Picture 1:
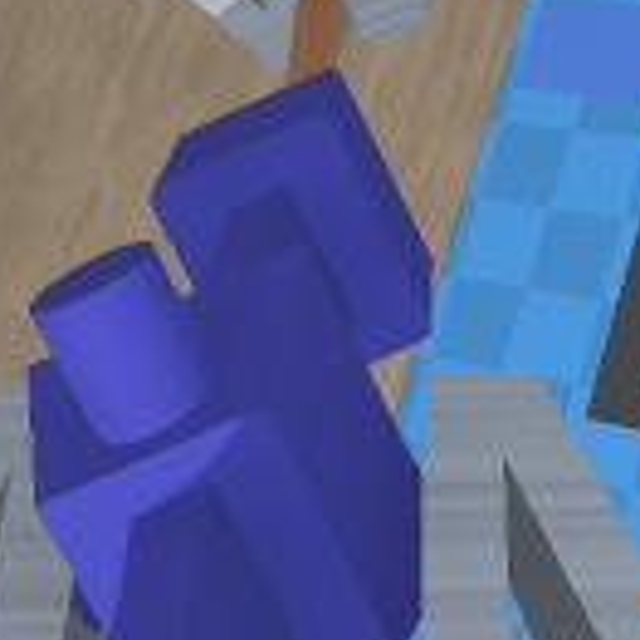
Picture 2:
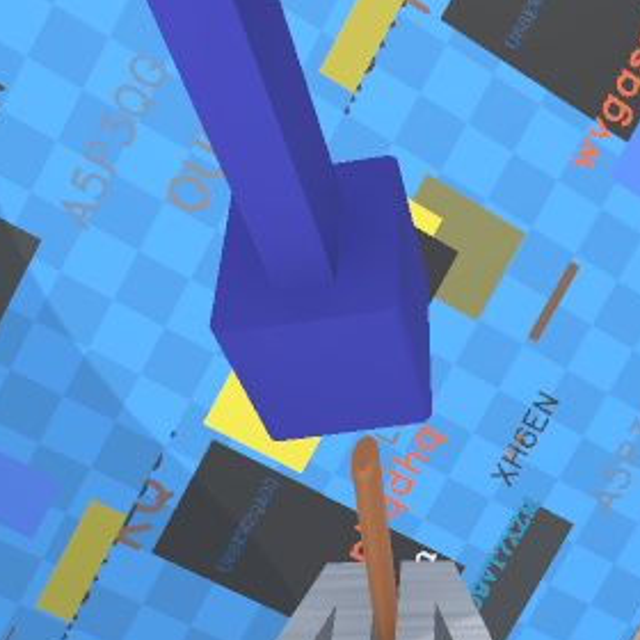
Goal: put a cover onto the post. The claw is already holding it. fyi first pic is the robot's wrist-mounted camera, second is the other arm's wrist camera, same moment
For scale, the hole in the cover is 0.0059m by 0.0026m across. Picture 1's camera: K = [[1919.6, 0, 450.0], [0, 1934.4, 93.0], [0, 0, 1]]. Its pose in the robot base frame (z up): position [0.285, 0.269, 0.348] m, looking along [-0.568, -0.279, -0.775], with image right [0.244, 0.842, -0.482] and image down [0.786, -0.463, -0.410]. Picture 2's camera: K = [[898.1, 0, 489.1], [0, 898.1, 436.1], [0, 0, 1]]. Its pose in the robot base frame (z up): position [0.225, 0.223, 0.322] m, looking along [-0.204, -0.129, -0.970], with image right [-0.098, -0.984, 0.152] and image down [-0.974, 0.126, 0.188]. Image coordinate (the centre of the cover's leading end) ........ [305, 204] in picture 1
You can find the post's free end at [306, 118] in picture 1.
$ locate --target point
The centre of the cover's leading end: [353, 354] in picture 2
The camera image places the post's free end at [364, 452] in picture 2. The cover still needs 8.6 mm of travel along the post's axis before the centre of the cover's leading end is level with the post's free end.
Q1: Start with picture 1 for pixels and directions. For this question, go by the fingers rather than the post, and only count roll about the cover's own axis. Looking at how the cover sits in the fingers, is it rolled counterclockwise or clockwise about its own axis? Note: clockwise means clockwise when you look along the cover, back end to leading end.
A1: Counterclockwise
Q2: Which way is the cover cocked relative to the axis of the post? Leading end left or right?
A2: Right
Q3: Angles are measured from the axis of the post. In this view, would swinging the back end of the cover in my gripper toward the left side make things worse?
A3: Yes
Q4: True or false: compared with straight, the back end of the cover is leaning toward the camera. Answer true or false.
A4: true
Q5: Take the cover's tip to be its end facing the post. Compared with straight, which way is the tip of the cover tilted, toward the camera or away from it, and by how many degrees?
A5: Away from the camera, 16.5°
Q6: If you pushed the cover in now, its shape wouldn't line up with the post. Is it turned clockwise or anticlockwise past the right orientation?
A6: It's turned anticlockwise past it.
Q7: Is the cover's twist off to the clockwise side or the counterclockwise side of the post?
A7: counterclockwise
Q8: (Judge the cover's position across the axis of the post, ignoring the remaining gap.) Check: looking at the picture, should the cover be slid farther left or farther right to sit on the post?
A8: Farther left
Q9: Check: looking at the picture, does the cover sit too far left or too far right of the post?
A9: Too far right
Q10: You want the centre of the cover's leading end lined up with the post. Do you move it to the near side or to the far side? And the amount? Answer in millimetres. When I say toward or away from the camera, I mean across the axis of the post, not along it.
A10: Near side, 1.0 mm
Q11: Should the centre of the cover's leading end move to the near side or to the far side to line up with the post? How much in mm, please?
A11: Near side, 1.0 mm
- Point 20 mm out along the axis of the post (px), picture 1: [285, 299]
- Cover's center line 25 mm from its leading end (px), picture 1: [271, 353]
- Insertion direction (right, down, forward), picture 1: [0.00, -0.52, 0.86]
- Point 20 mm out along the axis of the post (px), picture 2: [332, 219]
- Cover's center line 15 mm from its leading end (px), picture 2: [293, 195]
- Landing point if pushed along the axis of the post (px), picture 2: [365, 443]
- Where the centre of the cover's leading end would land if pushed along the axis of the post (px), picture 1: [313, 132]
